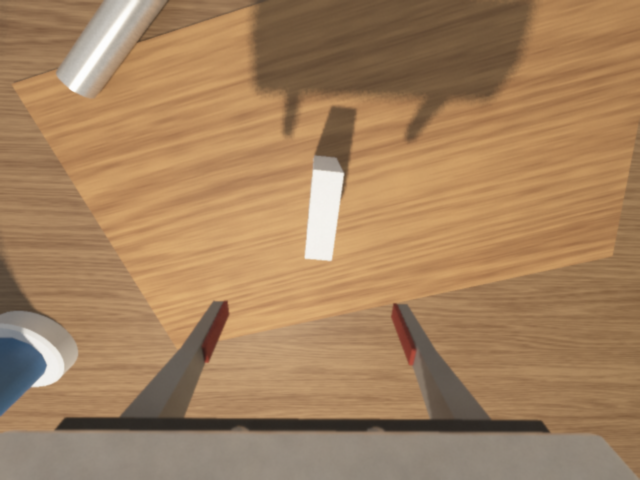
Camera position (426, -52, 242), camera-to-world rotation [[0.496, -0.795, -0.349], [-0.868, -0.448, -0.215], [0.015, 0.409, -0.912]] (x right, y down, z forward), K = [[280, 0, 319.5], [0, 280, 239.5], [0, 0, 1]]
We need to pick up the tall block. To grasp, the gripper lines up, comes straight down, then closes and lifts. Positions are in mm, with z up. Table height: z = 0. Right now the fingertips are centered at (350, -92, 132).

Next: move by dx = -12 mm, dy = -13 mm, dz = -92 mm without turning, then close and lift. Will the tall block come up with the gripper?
No

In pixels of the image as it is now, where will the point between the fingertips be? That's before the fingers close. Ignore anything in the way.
(319, 253)
